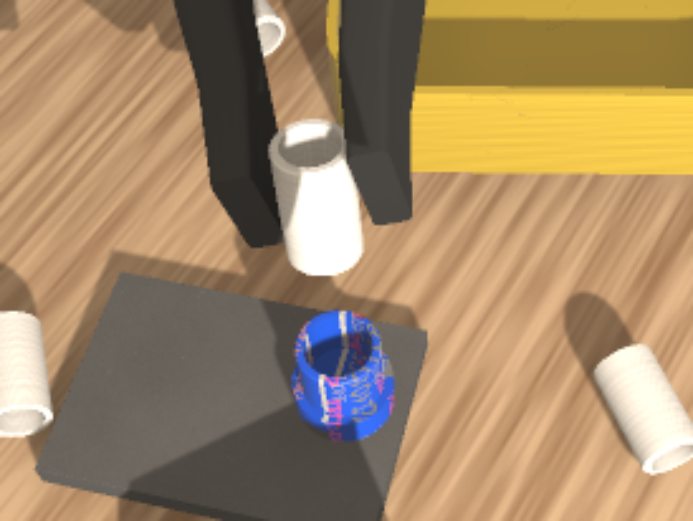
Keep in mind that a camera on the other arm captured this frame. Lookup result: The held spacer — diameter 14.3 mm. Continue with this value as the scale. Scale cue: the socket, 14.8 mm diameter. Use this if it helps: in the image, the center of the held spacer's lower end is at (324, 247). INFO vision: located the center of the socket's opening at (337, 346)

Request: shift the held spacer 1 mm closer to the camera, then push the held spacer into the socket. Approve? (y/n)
No. Swing the held spacer's tail end 8° closer to the camera, pivoting on its tip. Then make that move, and slide it straight in.
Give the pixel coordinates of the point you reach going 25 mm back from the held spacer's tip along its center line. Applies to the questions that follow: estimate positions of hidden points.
(310, 146)
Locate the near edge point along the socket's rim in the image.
(342, 376)
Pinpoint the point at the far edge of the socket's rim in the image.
(333, 316)
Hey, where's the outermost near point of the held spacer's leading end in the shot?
(329, 275)
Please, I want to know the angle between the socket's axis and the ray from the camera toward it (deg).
31°
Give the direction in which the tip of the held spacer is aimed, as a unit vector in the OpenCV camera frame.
[0.04, 0.65, 0.76]
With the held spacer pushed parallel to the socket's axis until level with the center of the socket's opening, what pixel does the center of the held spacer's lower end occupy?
(339, 343)
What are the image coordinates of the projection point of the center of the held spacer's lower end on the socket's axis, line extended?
(323, 250)
